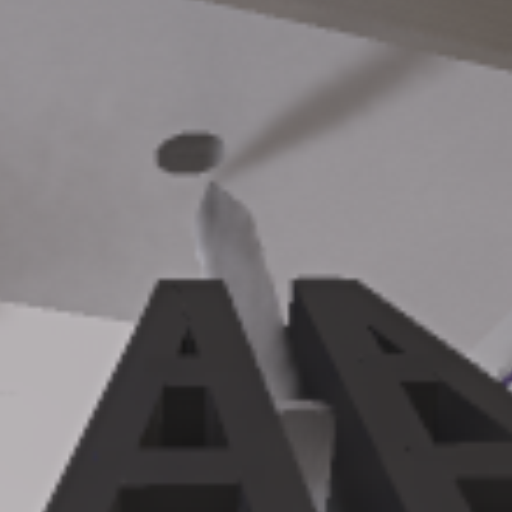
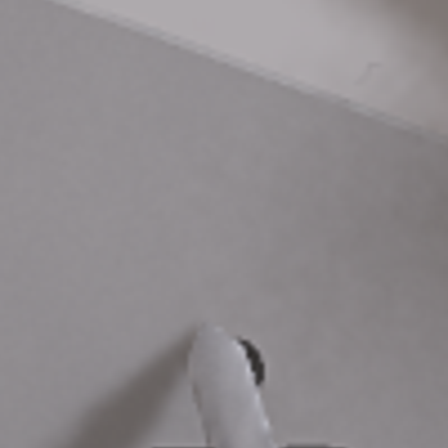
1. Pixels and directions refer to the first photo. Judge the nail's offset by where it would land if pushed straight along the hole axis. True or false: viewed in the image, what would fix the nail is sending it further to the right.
False

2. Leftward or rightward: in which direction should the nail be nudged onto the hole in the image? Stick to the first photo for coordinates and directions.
Leftward

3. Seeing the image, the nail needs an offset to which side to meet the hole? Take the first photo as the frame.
The left

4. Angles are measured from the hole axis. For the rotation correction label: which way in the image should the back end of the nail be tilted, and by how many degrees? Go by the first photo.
Left, 3°

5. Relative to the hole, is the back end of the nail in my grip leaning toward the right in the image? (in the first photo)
Yes

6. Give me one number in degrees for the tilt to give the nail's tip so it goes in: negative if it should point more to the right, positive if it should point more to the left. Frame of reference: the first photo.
-3°

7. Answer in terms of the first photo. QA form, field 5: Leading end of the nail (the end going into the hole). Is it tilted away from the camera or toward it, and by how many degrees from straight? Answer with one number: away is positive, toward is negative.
28°

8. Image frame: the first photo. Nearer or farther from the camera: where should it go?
nearer
